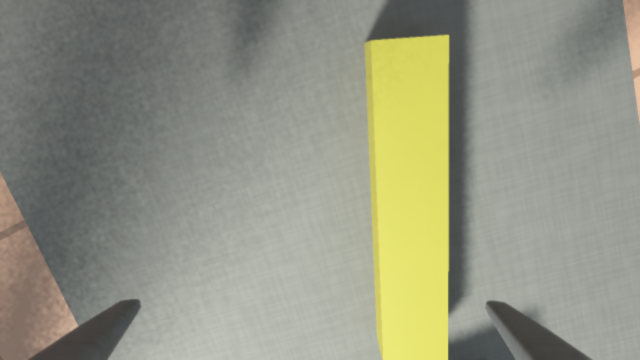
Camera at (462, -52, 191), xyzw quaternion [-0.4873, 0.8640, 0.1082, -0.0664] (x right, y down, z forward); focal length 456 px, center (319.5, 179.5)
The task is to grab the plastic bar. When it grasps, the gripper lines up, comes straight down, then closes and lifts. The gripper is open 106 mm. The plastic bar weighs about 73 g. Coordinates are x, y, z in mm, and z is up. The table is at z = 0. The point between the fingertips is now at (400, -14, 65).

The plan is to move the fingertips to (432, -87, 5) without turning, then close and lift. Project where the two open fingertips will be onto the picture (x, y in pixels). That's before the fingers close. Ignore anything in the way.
(297, 79) and (562, 82)

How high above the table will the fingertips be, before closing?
5 mm

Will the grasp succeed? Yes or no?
Yes

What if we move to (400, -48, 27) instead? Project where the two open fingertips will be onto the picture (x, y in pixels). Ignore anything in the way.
(250, 210) and (528, 212)

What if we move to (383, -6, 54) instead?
(162, 337) and (473, 338)
